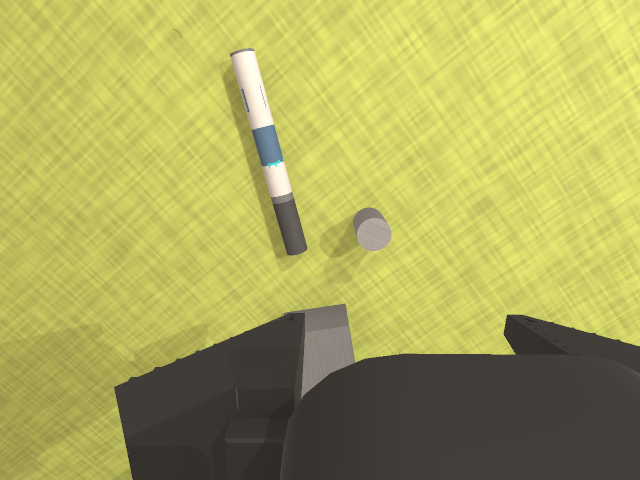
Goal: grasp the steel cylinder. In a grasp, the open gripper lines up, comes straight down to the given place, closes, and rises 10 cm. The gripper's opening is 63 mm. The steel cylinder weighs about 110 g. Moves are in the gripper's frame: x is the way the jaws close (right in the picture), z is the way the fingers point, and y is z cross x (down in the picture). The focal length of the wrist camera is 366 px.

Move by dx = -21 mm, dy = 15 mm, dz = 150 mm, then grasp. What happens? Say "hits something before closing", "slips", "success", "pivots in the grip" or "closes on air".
hits something before closing

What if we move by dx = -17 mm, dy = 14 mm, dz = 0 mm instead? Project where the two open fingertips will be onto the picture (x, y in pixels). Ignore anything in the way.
(254, 361) and (447, 362)
